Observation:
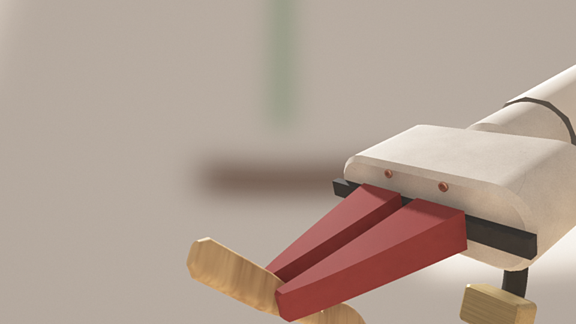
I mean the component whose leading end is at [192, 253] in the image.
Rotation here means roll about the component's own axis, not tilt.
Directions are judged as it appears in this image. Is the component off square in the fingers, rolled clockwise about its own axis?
no

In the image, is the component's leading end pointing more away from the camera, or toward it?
toward
